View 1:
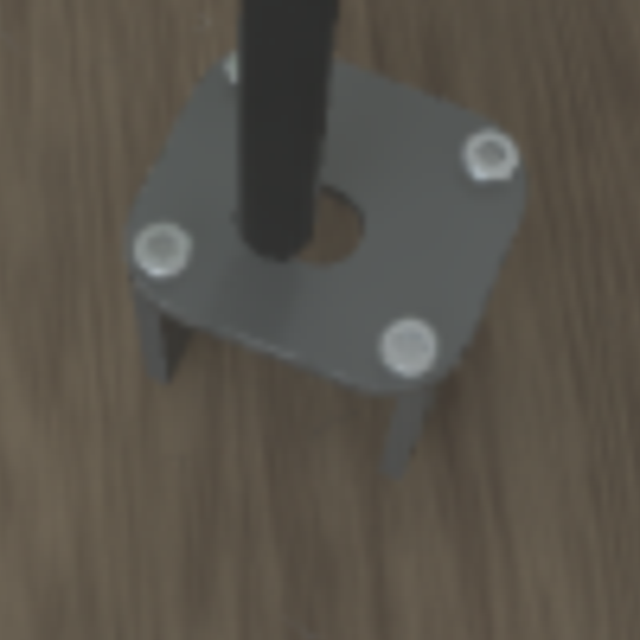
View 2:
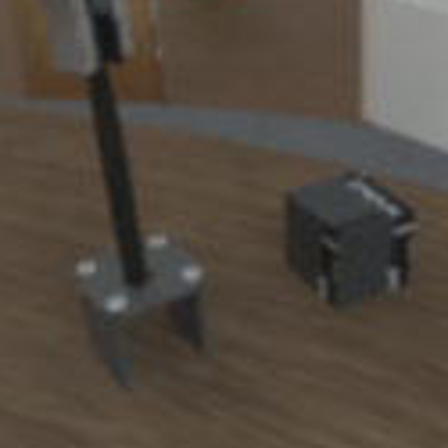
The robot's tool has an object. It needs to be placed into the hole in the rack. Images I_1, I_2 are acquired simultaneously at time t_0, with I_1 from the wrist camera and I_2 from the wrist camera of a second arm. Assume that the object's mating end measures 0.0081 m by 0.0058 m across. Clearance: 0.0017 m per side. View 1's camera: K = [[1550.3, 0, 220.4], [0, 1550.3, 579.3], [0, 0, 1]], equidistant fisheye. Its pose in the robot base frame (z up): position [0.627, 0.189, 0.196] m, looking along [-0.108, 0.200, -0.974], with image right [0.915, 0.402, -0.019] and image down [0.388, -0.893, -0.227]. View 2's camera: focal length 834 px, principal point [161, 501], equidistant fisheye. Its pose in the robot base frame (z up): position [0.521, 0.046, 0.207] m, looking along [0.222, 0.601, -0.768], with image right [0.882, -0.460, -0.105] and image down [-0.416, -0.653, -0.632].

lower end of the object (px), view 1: [273, 245]
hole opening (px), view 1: [310, 221]
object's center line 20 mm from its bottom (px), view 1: [280, 141]
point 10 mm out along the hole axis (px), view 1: [313, 176]
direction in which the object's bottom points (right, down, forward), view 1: [0.00, 0.28, 0.96]
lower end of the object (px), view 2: [137, 286]
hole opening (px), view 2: [138, 278]
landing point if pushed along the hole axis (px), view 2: [137, 286]
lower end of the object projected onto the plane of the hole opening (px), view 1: [273, 246]

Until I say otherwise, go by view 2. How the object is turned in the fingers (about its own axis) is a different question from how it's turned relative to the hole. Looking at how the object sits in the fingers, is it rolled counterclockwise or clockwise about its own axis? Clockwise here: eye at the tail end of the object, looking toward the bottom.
clockwise

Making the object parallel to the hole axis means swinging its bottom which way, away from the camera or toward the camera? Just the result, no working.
away

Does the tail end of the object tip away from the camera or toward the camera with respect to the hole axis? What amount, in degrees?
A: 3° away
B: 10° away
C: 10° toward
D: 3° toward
A

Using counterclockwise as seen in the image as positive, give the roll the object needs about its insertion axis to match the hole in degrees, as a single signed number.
-8

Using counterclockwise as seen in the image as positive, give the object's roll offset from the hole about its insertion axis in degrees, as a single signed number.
8

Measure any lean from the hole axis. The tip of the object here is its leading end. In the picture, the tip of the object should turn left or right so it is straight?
left

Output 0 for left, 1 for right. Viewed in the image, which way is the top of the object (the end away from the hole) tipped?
0

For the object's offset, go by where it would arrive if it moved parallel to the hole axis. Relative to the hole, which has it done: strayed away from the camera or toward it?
toward

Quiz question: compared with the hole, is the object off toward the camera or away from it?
Toward it
